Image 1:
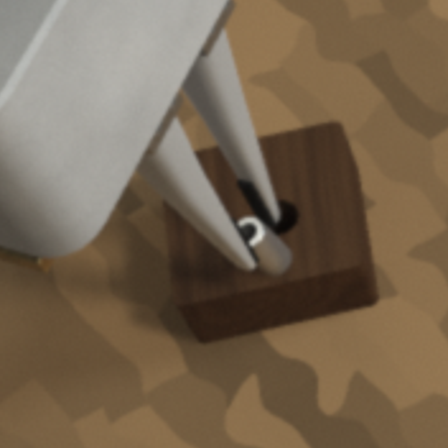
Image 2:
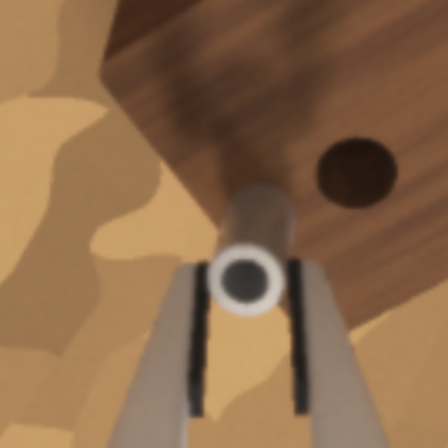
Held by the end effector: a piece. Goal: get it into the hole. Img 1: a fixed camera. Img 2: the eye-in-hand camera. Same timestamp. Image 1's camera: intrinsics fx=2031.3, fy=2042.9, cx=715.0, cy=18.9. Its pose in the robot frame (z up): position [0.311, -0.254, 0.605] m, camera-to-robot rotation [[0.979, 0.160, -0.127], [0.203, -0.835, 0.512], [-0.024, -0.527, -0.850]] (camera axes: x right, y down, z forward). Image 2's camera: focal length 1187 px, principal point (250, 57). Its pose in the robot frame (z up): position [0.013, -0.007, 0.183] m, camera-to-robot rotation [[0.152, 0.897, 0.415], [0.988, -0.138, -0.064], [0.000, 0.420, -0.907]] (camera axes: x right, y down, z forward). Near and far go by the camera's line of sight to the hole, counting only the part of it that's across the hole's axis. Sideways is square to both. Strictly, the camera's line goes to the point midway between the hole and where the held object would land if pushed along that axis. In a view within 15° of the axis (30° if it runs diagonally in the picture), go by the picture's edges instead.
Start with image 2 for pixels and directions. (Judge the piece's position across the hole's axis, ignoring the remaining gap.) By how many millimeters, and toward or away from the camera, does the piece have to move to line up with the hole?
5.0 mm toward the camera.
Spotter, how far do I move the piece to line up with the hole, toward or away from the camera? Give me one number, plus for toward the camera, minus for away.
+5.0 mm
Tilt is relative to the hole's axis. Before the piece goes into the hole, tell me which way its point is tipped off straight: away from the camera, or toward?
Away
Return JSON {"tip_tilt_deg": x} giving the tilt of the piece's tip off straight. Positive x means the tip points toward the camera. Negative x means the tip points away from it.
{"tip_tilt_deg": -9.9}
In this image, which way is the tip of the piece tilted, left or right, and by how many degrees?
Right, 5.1 degrees
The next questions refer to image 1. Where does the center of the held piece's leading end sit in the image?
(275, 260)
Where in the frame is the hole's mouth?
(279, 217)
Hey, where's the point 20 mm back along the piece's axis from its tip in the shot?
(249, 235)
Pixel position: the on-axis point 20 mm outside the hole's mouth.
(265, 188)
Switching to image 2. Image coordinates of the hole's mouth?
(356, 173)
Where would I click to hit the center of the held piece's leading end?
(261, 215)
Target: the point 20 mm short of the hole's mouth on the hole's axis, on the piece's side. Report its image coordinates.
(368, 250)
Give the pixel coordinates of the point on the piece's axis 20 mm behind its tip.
(246, 274)
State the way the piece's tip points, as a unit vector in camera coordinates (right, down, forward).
[0.10, -0.26, 0.96]
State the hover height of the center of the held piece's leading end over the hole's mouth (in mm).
1.5 mm
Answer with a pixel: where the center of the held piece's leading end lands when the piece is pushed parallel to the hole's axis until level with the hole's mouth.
(261, 210)
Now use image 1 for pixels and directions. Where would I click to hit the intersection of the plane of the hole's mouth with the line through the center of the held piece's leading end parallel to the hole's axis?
(276, 262)
